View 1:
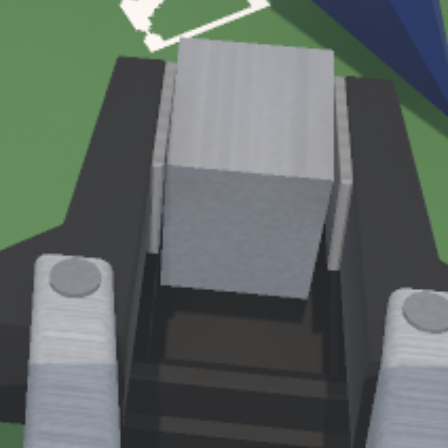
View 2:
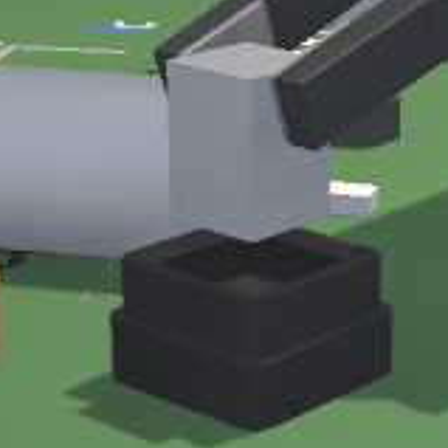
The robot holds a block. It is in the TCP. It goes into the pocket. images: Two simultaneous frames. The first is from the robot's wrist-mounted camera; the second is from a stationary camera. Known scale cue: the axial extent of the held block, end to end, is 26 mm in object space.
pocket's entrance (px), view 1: [246, 273]
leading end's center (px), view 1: [237, 228]
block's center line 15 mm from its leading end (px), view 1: [246, 161]
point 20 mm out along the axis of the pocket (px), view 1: [259, 187]
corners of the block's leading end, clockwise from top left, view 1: [172, 162], [309, 175], [307, 299], [160, 284]
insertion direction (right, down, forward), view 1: [-0.01, 0.68, 0.74]
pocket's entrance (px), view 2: [252, 253]
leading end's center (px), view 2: [250, 217]
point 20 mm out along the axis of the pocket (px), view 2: [250, 136]
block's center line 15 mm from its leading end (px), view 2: [249, 127]
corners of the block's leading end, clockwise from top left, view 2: [170, 218], [249, 193], [329, 216], [251, 242]
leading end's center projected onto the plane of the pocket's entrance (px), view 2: [251, 259]
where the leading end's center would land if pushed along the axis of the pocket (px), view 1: [233, 257]
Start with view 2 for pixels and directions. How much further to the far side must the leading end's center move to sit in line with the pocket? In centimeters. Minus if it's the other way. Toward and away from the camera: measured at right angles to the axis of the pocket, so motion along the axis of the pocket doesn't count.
+0.28
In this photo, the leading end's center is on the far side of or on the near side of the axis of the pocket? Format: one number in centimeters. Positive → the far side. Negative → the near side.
-0.28
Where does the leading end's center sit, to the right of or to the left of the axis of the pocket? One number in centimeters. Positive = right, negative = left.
-0.02
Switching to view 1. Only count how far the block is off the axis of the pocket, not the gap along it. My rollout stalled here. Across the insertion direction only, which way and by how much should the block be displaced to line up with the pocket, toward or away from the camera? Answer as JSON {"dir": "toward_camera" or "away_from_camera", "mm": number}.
{"dir": "toward_camera", "mm": 2.0}
